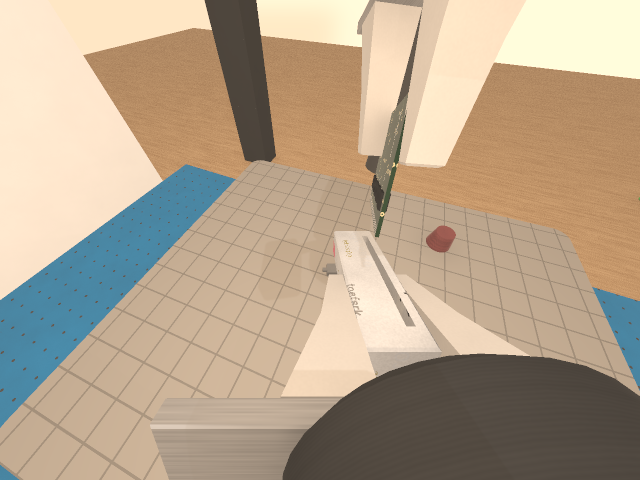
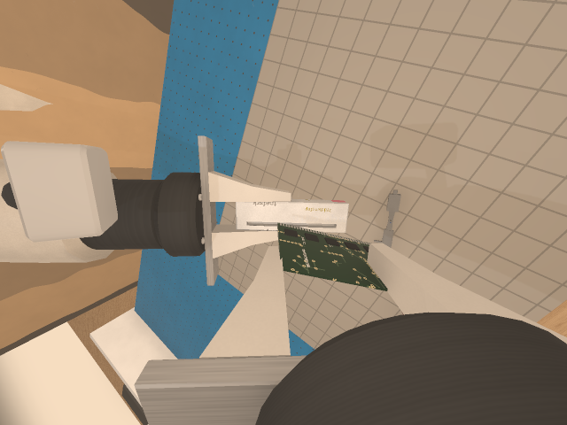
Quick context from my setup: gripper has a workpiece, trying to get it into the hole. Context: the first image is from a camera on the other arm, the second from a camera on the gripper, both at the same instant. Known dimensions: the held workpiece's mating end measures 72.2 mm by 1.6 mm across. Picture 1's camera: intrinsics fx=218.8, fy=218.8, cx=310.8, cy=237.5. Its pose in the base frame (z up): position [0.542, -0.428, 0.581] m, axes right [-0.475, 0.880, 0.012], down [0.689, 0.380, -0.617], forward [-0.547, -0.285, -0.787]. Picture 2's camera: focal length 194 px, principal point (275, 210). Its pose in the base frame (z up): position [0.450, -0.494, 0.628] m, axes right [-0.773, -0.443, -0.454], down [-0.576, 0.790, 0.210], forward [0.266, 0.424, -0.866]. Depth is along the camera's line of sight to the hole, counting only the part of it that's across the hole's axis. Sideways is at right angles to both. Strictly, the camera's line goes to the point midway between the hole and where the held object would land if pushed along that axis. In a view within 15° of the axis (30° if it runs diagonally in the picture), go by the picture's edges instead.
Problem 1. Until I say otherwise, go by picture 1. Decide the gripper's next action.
Tilt the workpiece's back end 5.6 degrees left and 3.8 degrees to the near side, pivoting on its leading end. Roll it 12.4 degrees counterclockwise, as seen from its back end. Shift the workpiece 7.6 mm right and 22.1 mm to the near side. Then slide it straight in.
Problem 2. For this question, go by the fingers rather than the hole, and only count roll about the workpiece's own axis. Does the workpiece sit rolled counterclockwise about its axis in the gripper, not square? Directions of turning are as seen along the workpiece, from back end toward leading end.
No
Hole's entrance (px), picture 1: (380, 267)
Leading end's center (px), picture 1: (372, 213)
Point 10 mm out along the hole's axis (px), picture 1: (383, 249)
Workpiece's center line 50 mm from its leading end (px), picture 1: (397, 110)
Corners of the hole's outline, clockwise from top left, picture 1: (361, 236), (366, 236), (415, 326), (406, 326)
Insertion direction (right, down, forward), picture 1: [0.00, 0.90, 0.43]
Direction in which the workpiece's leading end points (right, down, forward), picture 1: [-0.11, 0.91, 0.40]
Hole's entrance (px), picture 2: (291, 224)
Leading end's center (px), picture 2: (325, 234)
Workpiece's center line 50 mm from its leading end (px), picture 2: (352, 281)
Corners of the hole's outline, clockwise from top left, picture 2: (246, 221), (336, 224), (336, 228), (246, 225)
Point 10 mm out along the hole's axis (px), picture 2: (292, 228)
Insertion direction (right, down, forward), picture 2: [0.01, -0.24, 0.97]
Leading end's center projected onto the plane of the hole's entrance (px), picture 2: (319, 225)
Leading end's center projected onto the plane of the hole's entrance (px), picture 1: (368, 245)
